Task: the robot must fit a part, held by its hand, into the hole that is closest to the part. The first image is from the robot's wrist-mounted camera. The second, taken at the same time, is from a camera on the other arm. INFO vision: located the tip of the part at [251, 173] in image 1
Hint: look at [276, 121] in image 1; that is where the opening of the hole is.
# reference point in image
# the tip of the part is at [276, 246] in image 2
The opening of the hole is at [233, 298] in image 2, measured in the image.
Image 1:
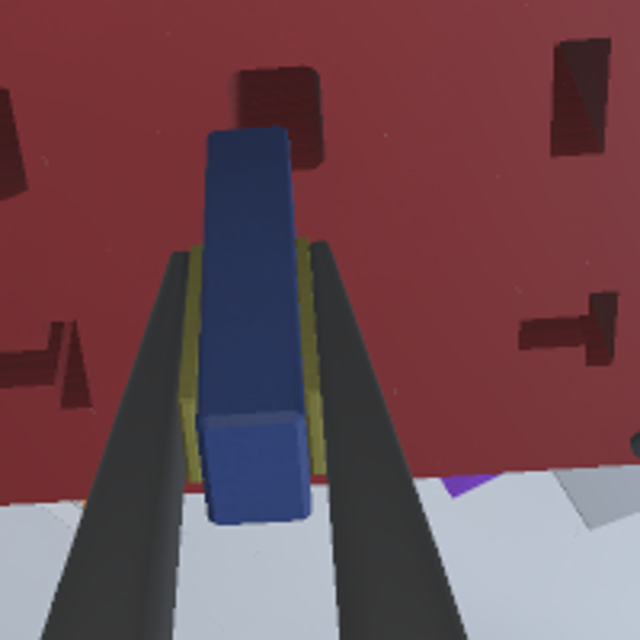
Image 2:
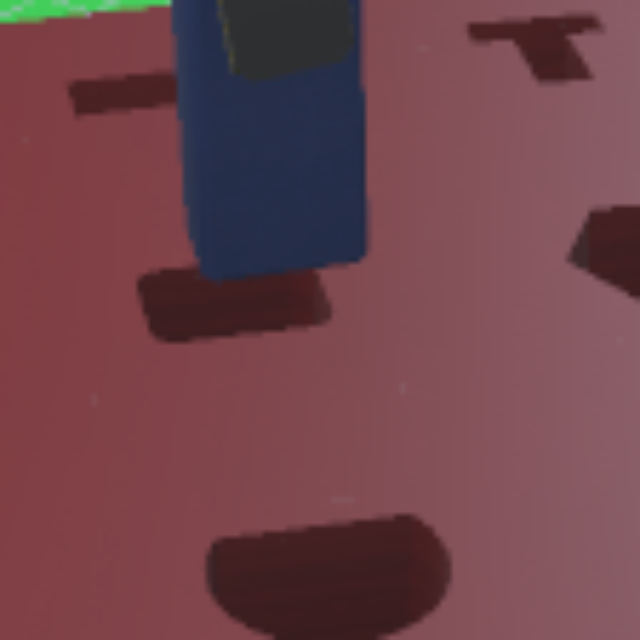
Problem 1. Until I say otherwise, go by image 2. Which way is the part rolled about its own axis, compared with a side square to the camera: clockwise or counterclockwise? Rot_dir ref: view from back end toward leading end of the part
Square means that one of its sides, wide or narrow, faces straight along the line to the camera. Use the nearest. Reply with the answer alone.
Counterclockwise

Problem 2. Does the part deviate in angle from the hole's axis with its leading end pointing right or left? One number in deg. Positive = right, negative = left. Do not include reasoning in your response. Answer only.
1

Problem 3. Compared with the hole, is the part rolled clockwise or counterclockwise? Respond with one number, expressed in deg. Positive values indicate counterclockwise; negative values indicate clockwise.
0

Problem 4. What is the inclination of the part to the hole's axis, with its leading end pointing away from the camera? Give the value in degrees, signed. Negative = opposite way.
0

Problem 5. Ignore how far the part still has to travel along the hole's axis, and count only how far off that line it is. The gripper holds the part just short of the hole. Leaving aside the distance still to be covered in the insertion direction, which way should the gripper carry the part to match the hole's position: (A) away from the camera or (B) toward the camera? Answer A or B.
A

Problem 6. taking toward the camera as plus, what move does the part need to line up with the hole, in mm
-3.4 mm

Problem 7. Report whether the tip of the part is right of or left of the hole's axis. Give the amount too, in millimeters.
Right, 4.2 mm

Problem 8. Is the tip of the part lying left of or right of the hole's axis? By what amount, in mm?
Right, 4.2 mm
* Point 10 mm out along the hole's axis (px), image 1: [278, 158]
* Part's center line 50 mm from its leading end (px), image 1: [254, 408]
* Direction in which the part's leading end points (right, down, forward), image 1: [-0.01, -0.52, 0.85]
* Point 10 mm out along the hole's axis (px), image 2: [231, 209]
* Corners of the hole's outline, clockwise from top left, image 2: [132, 273], [309, 252], [338, 323], [154, 345]
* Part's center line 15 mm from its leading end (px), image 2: [270, 108]
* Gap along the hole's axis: 7.9 mm
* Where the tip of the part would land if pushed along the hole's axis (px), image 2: [277, 316]
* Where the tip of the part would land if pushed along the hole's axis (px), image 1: [250, 143]

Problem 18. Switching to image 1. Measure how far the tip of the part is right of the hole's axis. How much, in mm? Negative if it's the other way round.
-3.9

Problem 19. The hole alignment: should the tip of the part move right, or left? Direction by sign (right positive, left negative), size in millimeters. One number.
3.9
